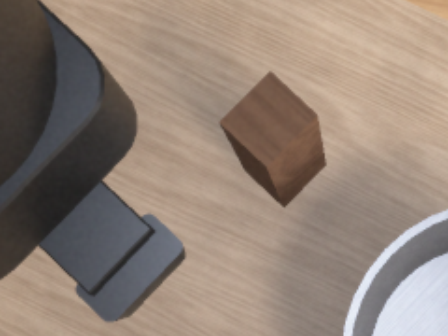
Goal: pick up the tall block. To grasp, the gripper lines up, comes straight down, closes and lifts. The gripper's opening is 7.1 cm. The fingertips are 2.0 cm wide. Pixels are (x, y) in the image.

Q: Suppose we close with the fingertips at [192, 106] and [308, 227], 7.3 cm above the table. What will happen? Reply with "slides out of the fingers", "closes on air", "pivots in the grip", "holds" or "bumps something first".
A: holds
